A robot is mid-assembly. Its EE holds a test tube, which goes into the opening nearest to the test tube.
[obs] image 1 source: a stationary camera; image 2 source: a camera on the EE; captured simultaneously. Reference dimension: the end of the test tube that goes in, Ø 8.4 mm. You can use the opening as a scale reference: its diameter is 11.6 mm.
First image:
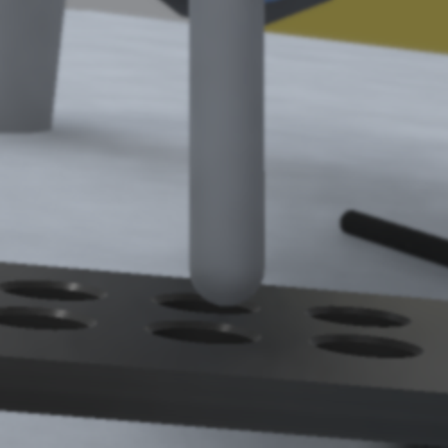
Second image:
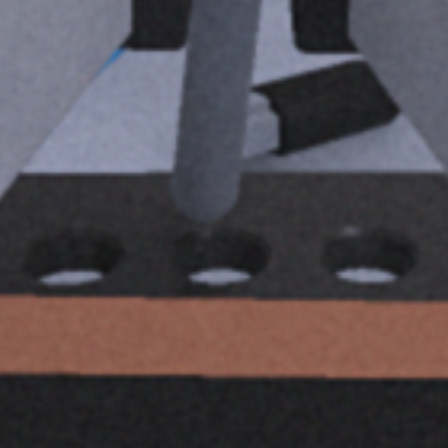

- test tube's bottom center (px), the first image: (227, 305)
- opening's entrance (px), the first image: (203, 332)
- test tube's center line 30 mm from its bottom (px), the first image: (226, 33)
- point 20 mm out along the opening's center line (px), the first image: (221, 152)
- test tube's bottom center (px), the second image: (201, 214)
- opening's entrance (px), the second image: (219, 253)
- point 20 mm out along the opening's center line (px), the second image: (220, 99)
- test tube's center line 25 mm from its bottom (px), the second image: (222, 38)
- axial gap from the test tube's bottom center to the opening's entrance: 3.7 mm
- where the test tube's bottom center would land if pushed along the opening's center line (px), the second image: (201, 242)
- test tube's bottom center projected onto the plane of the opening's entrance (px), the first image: (223, 338)
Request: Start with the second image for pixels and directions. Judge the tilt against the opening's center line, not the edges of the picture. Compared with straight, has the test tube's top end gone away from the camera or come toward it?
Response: Toward
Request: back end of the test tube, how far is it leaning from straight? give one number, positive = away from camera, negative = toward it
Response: -10°
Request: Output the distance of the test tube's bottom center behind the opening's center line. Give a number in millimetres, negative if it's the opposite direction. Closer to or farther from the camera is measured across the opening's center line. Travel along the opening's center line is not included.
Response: +2.8
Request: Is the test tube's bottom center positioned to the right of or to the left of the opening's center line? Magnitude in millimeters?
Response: left, 2.3 mm
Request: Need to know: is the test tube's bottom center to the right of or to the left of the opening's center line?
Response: left
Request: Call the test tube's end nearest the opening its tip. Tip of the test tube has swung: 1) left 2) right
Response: 1
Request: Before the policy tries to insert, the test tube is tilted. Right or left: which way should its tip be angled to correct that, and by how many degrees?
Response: Right, 6 degrees
